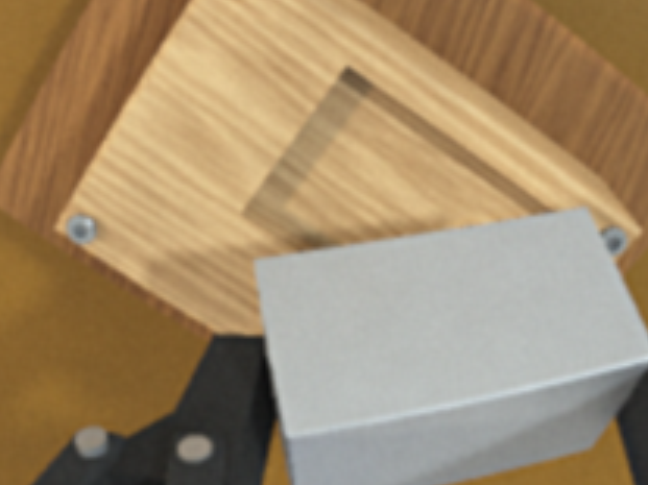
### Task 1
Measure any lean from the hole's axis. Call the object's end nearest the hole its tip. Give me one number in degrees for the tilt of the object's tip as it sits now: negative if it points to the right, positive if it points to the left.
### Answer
+8°

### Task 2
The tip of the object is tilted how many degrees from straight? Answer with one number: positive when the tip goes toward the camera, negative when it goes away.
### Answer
+30°

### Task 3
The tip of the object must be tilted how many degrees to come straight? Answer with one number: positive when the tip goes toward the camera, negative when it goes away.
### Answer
-30°

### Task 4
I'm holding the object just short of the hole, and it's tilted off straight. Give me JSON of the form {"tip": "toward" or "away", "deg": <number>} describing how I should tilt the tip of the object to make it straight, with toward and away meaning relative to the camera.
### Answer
{"tip": "away", "deg": 30}

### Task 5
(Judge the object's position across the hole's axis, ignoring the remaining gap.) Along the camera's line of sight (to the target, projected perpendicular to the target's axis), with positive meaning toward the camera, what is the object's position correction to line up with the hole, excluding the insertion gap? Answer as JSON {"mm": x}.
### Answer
{"mm": 5.0}

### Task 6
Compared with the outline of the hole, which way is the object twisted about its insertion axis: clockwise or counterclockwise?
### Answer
It's twisted counterclockwise.

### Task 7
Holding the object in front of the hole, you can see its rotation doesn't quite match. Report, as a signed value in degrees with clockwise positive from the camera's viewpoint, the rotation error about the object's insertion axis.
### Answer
-37 degrees
